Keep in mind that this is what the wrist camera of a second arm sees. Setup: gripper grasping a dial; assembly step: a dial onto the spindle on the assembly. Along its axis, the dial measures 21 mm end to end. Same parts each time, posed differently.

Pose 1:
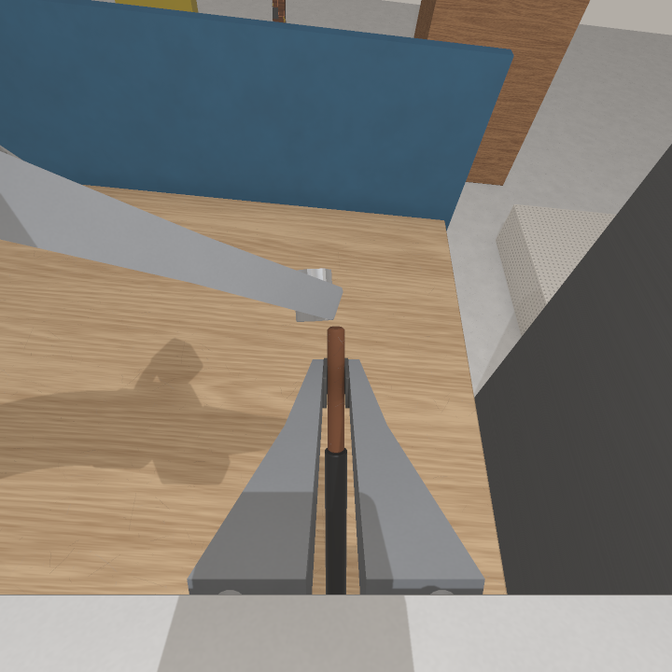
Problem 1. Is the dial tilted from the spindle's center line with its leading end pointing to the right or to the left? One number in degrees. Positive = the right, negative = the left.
2.8
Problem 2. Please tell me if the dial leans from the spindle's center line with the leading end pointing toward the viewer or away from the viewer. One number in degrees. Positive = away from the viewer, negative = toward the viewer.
-11.4
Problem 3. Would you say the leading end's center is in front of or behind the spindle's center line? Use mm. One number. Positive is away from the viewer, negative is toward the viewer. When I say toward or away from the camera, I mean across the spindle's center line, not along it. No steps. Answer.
4.0
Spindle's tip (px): (336, 327)
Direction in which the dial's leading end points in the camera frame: [0.05, 1.00, 0.06]
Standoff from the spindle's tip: 2.0 mm

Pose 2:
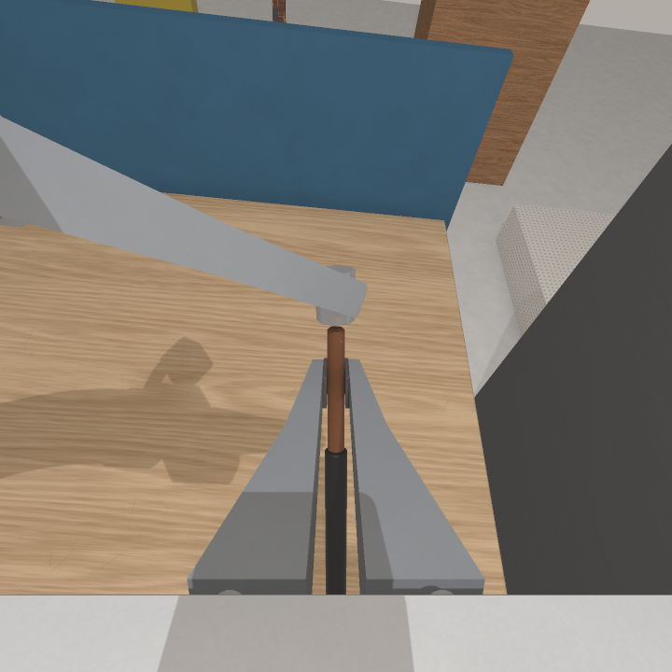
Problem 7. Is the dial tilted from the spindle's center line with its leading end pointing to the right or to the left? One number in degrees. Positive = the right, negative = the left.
0.7
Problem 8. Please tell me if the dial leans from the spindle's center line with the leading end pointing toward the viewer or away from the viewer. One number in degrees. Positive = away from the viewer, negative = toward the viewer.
6.1
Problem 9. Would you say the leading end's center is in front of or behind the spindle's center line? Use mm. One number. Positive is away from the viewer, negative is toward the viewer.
0.1
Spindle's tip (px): (336, 327)
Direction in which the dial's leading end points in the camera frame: [0.01, 0.93, 0.36]
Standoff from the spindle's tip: 3.3 mm

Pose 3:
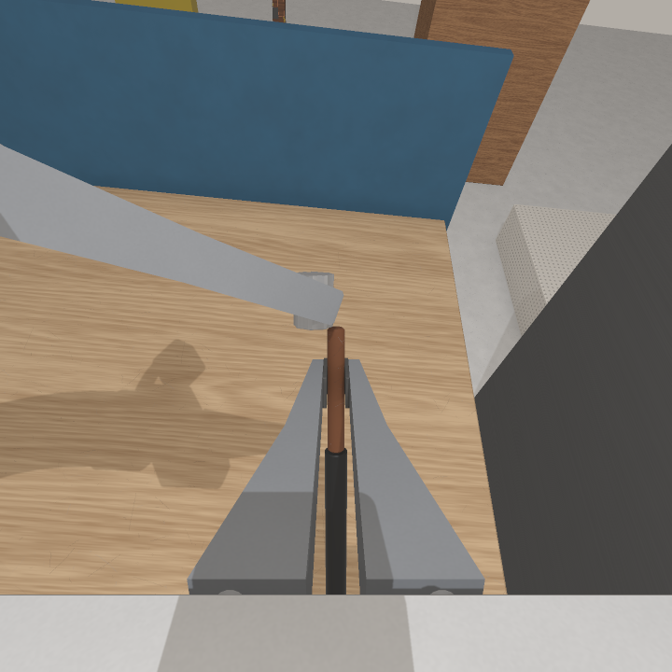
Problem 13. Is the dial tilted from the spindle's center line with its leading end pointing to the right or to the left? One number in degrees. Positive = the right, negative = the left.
-1.3
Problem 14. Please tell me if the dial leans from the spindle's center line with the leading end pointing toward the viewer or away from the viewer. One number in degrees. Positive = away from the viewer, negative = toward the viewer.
-0.7
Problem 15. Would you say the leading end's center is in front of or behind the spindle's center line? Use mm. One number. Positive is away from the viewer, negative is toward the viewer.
-3.0
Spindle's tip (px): (336, 327)
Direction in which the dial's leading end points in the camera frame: [-0.02, 0.97, 0.24]
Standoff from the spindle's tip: 1.6 mm

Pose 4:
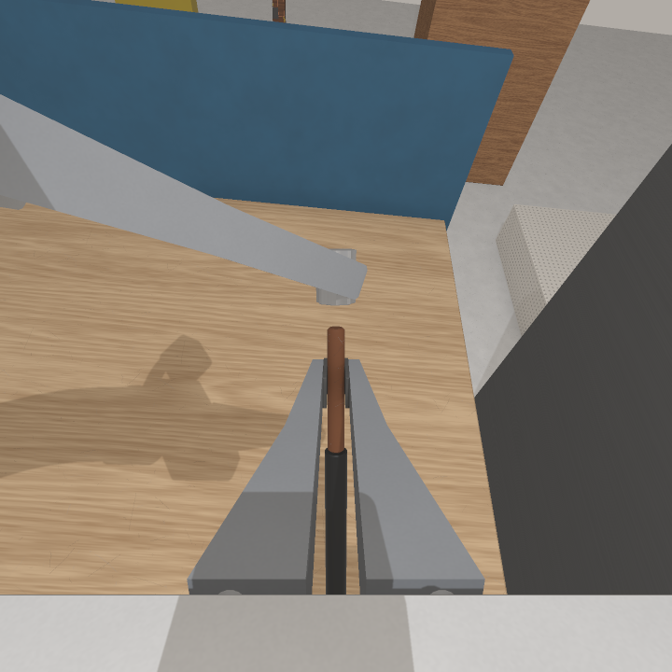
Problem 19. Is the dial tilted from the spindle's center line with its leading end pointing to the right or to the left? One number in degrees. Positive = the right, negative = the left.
0.0
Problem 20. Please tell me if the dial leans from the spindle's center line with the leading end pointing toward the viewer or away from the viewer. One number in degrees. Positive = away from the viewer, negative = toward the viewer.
0.0
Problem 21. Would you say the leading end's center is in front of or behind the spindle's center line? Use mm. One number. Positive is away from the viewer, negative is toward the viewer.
0.0
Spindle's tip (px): (336, 327)
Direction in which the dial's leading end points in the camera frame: [0.00, 0.97, 0.26]
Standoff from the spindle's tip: 10.6 mm

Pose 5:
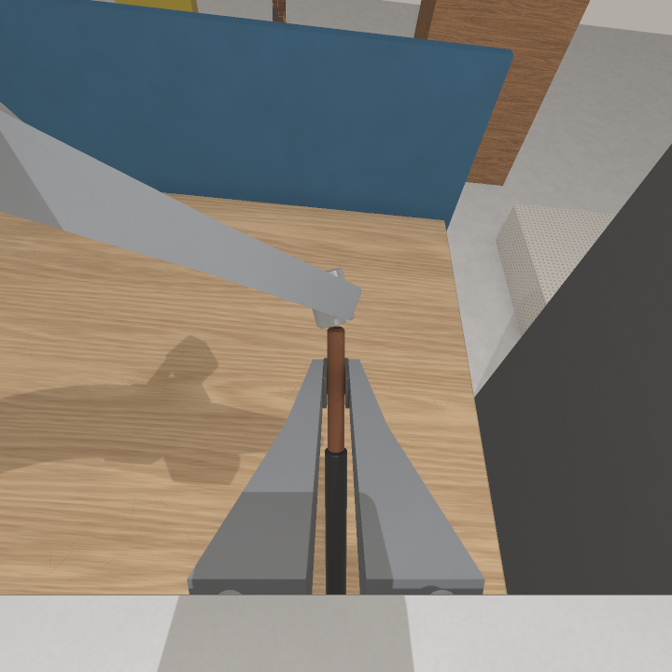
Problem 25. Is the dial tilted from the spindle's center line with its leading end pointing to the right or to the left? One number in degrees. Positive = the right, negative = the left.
14.9
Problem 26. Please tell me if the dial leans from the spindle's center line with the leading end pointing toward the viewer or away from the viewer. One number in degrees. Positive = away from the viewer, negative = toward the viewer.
-2.6
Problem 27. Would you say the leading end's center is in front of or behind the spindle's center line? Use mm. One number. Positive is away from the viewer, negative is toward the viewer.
0.0
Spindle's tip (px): (336, 327)
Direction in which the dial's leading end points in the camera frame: [0.26, 0.94, 0.21]
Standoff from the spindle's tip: 2.1 mm
